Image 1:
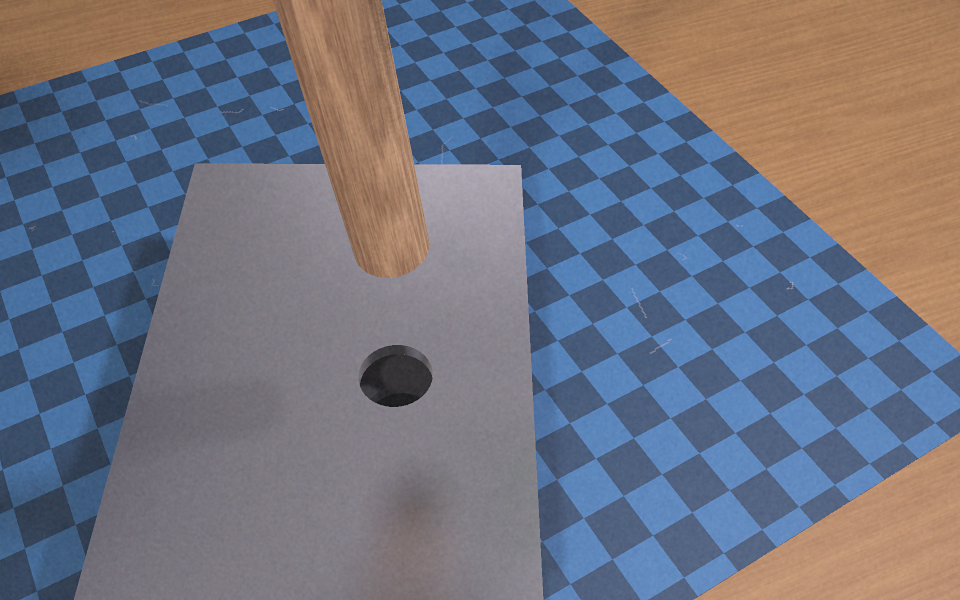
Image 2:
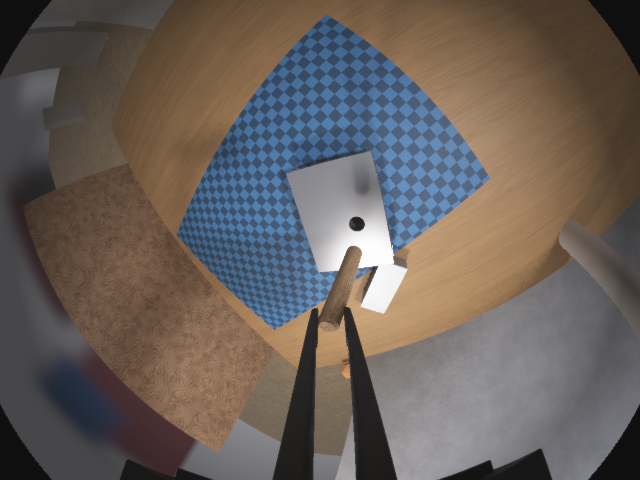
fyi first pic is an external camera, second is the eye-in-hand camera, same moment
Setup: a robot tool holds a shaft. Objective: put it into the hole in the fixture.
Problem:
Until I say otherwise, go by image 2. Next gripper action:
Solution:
Swing the shaft's tail end 2° right and 7° towards the camera, pivoting on its tip. Move the shaft 5.3 mm left and 4.1 mm towards the camera. Then push it straight in.
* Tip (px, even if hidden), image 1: (393, 253)
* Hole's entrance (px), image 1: (395, 375)
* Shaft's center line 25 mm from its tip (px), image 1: (370, 163)
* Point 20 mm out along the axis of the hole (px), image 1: (390, 324)
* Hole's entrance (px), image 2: (356, 224)
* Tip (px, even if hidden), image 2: (354, 251)
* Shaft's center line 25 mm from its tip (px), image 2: (348, 268)
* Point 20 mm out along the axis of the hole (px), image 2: (354, 231)
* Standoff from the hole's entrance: 50.5 mm
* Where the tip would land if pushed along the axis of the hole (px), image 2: (360, 228)
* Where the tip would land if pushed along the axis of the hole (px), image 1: (406, 397)
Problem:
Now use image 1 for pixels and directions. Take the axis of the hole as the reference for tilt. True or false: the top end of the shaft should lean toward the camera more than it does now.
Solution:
False
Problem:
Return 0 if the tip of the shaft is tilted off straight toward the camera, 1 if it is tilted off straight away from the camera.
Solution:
1
